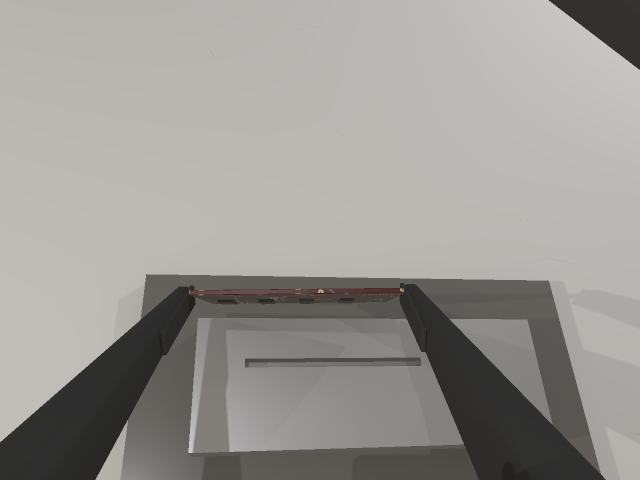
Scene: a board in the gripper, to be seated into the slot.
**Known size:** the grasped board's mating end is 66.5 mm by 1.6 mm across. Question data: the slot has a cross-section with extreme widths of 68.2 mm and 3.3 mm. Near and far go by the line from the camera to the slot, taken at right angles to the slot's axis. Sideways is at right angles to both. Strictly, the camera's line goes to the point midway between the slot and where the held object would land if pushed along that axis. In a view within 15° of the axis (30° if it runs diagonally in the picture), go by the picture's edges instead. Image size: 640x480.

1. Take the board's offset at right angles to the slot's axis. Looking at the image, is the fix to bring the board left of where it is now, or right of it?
The fix is to bring it right.
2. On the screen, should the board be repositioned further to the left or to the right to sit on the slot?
It should be repositioned further to the right.
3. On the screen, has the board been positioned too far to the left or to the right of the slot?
It has been positioned too far to the left.
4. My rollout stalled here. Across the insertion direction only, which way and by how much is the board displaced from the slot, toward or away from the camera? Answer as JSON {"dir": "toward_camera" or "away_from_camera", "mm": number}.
{"dir": "away_from_camera", "mm": 14}
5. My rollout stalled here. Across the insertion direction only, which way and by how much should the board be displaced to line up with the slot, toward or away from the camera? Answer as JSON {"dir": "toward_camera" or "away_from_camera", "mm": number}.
{"dir": "toward_camera", "mm": 14}
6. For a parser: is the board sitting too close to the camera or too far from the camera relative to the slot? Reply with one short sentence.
It is too far from the camera.
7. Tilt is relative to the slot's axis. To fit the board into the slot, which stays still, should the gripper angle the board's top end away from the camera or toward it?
Angle the top end 18.4 degrees away from the camera.
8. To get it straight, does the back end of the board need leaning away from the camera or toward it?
Away from the camera
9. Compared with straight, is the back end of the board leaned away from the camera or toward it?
Toward the camera
